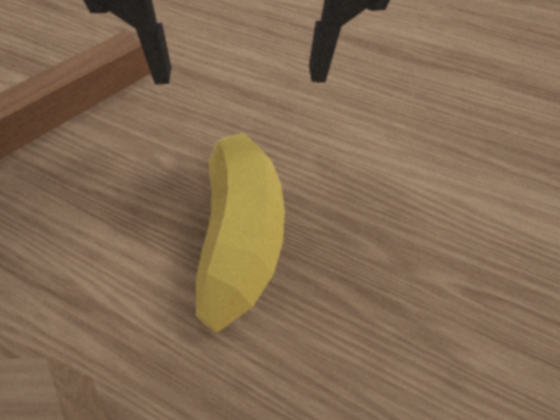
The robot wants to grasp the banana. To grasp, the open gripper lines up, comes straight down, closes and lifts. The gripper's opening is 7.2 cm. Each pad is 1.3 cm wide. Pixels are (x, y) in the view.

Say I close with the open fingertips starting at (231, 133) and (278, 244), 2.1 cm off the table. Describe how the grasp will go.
A finger hits the banana on the way in.
